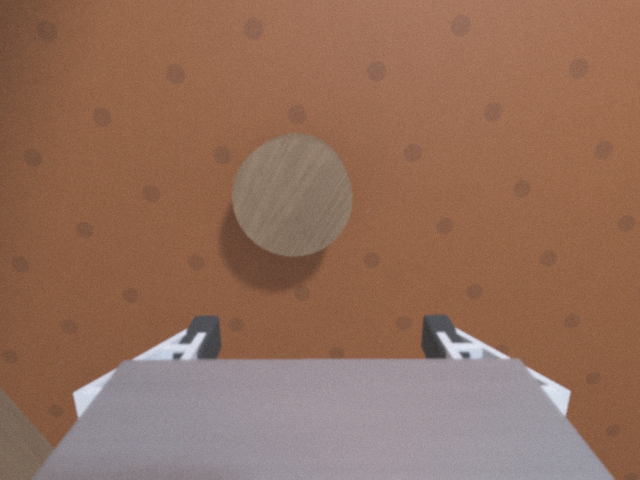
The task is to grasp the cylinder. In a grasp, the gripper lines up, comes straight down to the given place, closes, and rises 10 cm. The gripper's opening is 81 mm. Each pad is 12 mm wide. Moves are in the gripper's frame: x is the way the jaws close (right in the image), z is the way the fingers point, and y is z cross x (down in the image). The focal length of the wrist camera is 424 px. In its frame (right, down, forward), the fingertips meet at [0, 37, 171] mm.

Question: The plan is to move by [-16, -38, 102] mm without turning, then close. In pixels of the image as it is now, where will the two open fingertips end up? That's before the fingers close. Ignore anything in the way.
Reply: [227, 191] and [360, 190]

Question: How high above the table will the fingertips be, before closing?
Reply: 27 mm

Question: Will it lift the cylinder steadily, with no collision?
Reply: Yes.

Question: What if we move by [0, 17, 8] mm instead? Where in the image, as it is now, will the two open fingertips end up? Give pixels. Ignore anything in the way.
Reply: [227, 358] and [415, 357]

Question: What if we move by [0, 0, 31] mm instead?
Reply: [235, 299] and [406, 298]

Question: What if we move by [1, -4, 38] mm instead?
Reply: [240, 285] and [407, 284]

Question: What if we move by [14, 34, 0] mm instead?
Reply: [260, 402] and [449, 402]
